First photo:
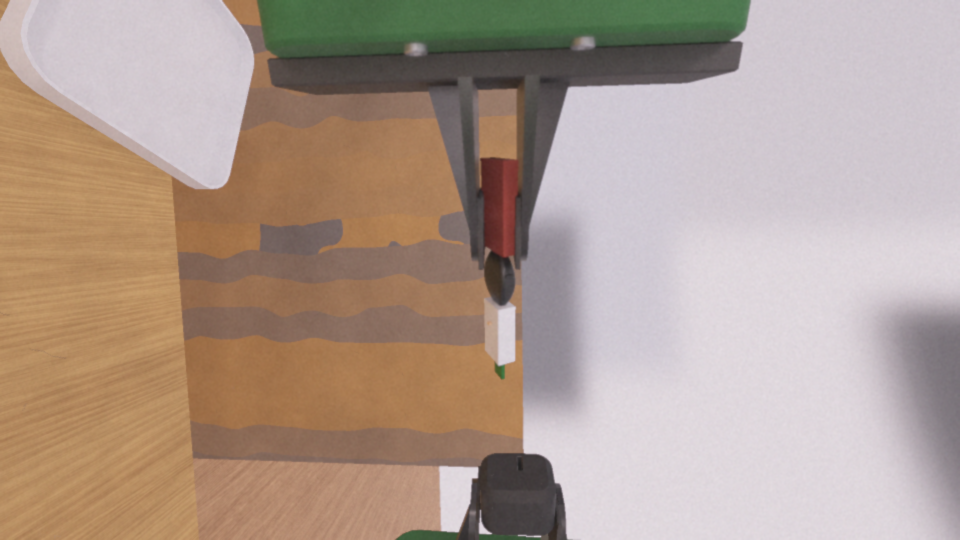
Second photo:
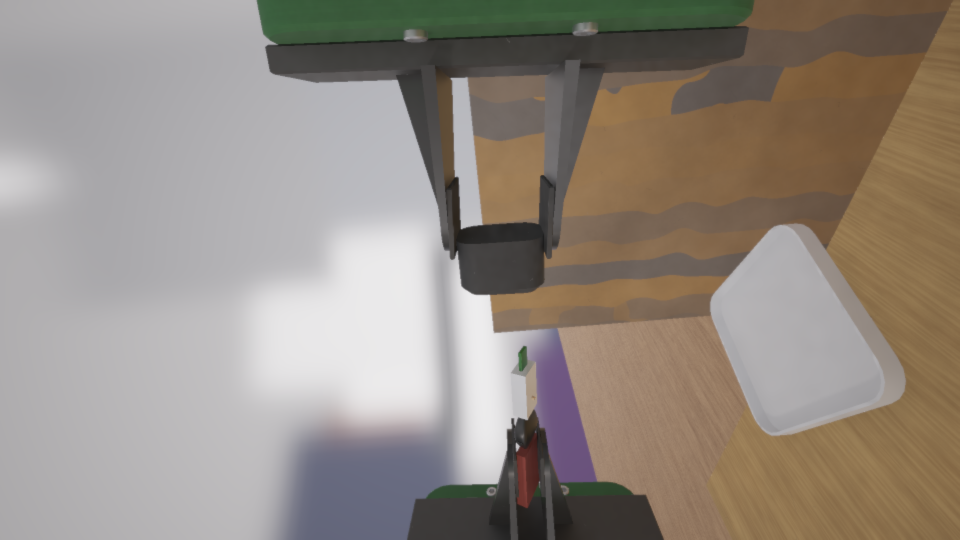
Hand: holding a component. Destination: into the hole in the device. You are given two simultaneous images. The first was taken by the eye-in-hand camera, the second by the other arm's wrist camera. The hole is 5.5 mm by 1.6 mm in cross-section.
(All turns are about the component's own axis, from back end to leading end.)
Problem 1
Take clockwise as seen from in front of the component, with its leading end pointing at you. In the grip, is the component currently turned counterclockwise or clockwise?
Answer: clockwise
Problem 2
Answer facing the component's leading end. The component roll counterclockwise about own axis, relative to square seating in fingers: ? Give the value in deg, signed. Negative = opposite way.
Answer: -26
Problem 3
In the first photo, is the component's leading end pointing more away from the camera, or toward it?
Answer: away
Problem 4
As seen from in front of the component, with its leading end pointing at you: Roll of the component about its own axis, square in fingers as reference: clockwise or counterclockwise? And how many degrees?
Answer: clockwise, 26°
